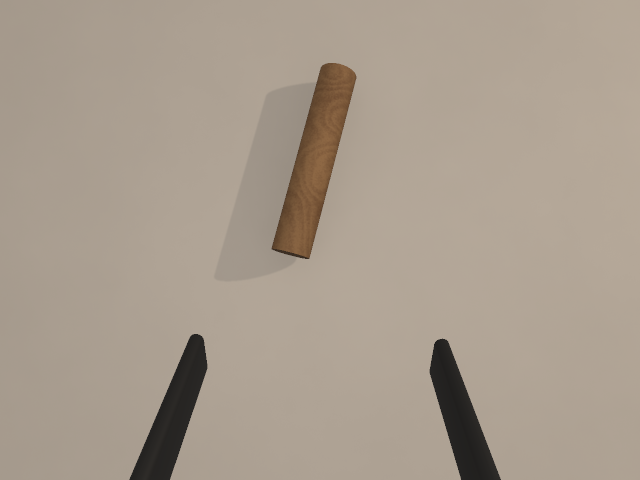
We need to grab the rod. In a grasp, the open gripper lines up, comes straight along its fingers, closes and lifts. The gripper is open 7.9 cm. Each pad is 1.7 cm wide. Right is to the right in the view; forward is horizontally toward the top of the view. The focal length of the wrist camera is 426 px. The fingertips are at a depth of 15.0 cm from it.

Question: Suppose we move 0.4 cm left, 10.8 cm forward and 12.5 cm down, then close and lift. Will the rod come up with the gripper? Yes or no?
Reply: Yes

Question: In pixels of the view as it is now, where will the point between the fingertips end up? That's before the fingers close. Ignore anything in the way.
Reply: (313, 165)

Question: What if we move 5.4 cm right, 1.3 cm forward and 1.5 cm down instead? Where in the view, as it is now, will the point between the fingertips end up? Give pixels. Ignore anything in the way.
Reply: (458, 314)

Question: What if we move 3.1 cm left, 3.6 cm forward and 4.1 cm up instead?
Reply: (202, 236)
